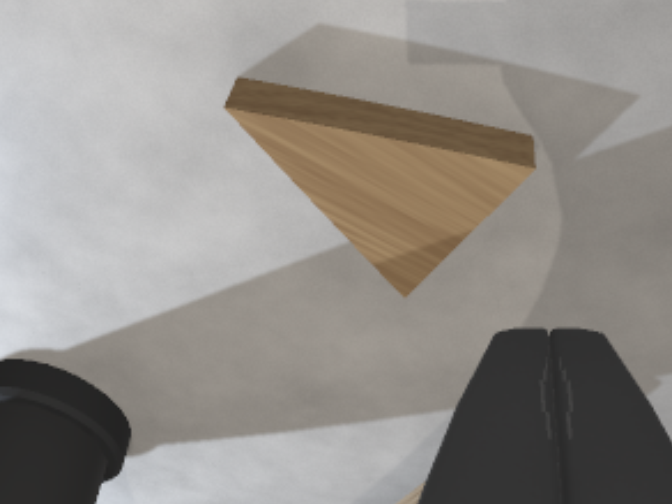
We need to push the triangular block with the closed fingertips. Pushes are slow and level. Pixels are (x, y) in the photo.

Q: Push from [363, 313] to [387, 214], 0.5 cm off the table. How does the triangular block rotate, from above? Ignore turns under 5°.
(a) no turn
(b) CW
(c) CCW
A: c
